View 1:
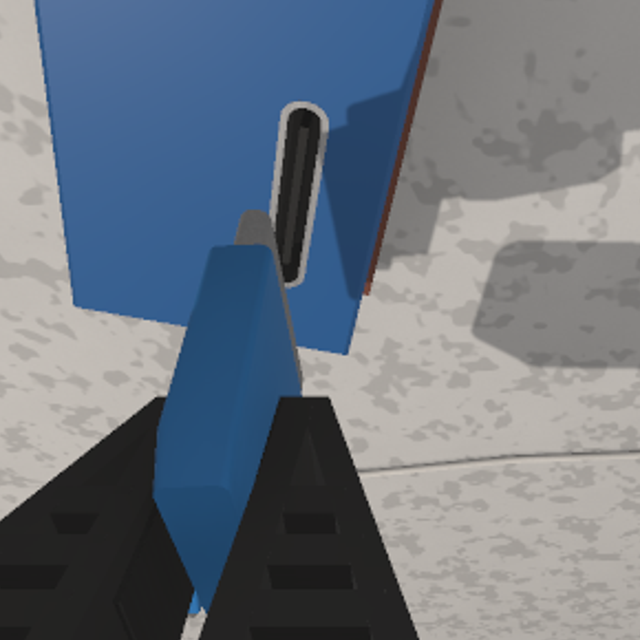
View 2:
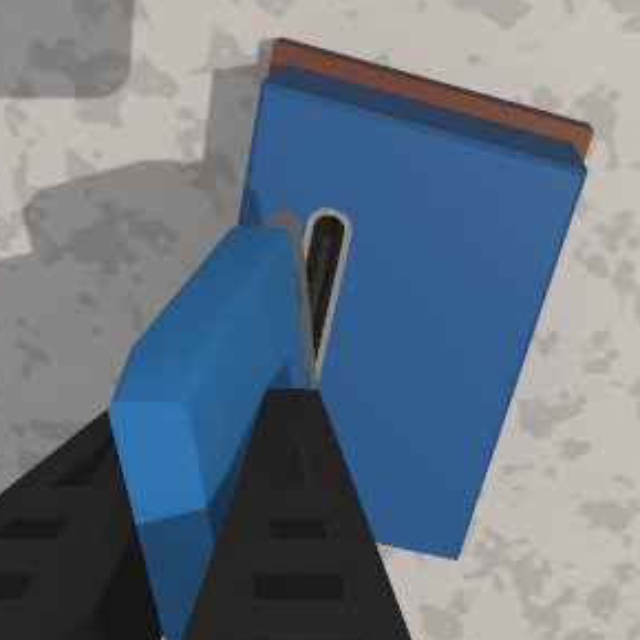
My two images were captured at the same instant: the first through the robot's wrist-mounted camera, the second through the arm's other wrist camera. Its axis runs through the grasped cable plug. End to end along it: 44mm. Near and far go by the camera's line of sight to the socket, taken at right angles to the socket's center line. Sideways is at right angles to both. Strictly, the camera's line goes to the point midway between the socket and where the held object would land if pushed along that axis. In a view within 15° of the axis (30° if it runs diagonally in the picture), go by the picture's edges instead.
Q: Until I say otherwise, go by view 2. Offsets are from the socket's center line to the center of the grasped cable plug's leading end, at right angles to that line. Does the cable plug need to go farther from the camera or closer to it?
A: Farther from the camera, by 6 mm.
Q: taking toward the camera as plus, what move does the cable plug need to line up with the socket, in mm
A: -6 mm
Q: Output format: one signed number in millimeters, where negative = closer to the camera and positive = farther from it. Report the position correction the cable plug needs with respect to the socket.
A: 6
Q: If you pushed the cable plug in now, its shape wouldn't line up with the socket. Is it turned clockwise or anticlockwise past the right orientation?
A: It's turned anticlockwise past it.
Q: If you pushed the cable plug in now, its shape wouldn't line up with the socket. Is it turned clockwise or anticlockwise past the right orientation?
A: It's turned anticlockwise past it.
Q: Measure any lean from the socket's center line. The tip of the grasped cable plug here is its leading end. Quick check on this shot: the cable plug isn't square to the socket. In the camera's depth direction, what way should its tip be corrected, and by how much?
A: Away from the camera, 6°
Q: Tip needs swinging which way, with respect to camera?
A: Away from the camera.
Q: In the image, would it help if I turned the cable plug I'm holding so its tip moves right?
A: No
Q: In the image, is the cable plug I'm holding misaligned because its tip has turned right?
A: Yes
